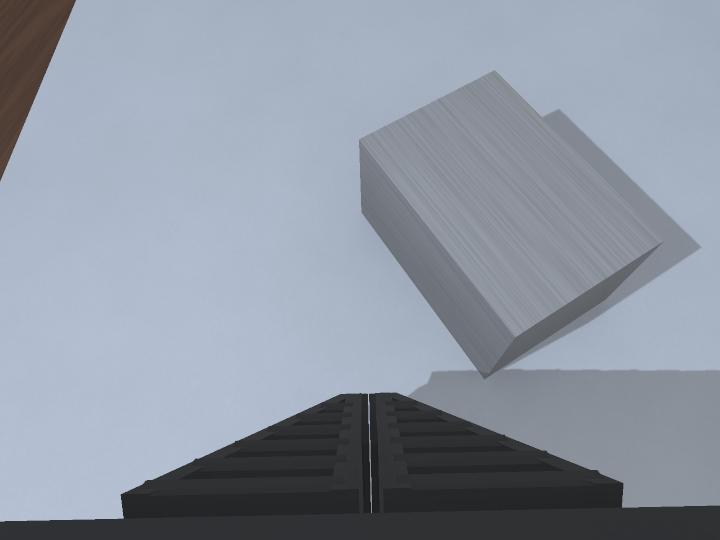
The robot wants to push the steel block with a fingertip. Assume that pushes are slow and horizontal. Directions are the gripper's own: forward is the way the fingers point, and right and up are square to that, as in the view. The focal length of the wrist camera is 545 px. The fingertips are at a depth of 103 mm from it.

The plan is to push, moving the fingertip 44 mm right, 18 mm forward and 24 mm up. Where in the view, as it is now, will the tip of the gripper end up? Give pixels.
(573, 275)

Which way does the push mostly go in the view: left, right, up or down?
right

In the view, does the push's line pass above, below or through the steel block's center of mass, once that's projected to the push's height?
Below it

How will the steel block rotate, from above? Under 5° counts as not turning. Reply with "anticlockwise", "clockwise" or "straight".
anticlockwise
